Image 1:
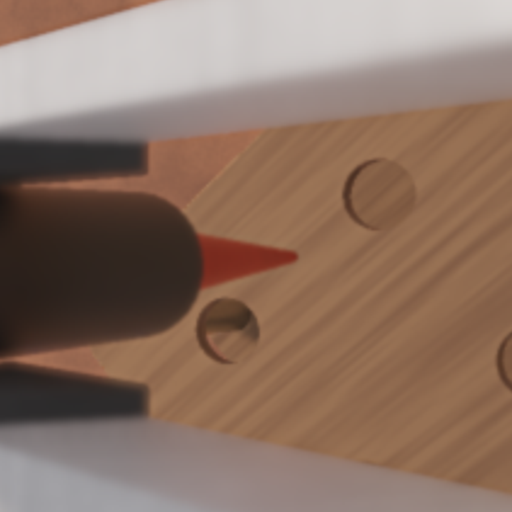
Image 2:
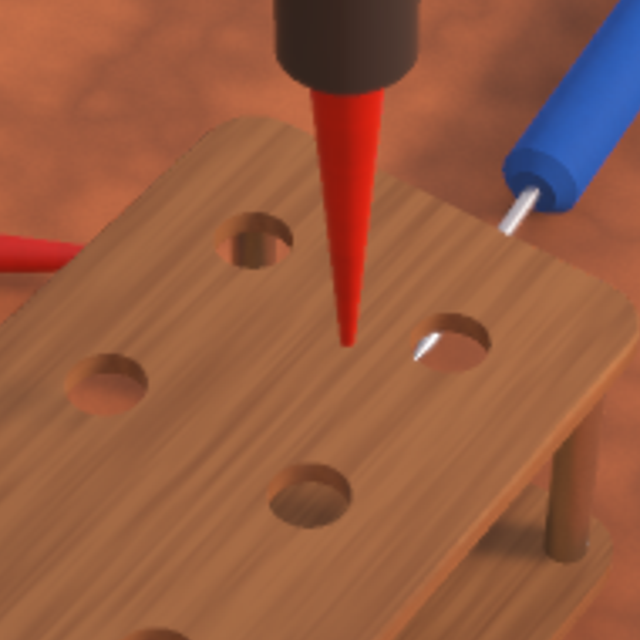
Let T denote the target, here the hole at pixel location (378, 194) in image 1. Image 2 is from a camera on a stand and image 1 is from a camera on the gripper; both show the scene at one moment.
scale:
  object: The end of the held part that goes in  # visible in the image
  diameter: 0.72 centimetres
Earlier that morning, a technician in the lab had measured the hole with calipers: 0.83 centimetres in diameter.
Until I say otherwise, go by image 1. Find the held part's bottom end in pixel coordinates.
(291, 257)
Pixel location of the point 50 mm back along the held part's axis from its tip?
(68, 268)
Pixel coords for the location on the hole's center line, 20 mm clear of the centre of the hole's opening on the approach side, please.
(316, 189)
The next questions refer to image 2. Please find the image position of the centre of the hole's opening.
(309, 495)
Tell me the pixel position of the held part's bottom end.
(347, 341)
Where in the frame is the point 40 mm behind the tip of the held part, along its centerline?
(346, 32)
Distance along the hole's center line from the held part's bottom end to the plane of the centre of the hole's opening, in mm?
13.3 mm
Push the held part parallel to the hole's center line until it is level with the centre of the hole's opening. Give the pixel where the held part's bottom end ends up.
(344, 432)
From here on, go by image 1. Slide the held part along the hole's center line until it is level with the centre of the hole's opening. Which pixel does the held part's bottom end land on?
(333, 255)
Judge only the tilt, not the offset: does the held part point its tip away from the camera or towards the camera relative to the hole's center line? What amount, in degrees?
Away, 1.2 deg
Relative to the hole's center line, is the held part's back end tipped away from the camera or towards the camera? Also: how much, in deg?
Towards, 1.2 deg
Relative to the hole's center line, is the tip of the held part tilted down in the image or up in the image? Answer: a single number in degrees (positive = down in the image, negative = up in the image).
-0.3
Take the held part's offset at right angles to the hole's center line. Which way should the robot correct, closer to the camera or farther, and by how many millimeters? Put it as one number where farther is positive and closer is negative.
-5.0 mm
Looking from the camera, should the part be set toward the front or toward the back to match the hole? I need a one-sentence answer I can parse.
It should be set toward the front.
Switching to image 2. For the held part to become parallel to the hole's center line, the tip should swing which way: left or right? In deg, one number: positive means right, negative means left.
-1.2
